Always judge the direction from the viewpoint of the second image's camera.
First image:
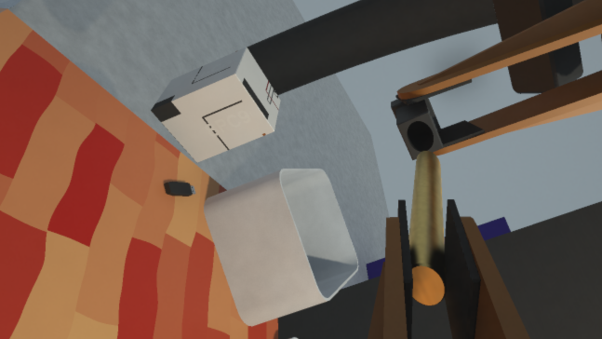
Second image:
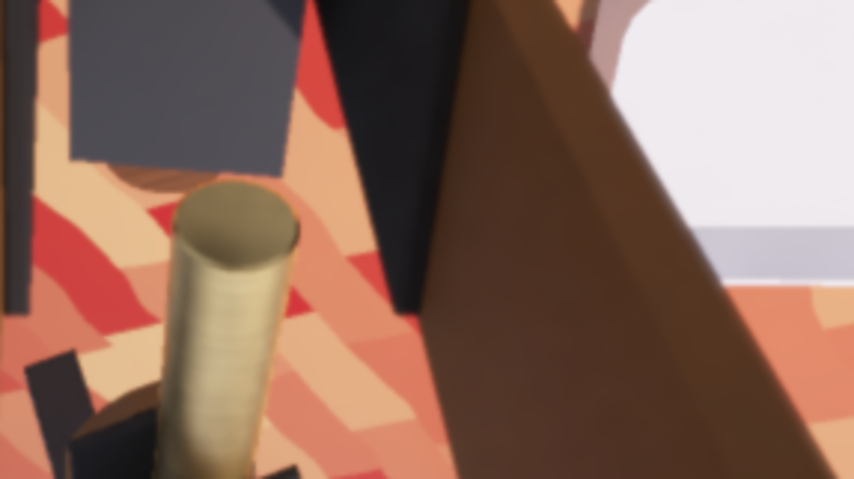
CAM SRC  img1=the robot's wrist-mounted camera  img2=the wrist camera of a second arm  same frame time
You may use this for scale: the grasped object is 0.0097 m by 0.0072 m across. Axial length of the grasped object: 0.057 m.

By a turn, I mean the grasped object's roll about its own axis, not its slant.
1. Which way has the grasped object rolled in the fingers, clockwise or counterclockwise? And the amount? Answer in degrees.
clockwise, 21 degrees
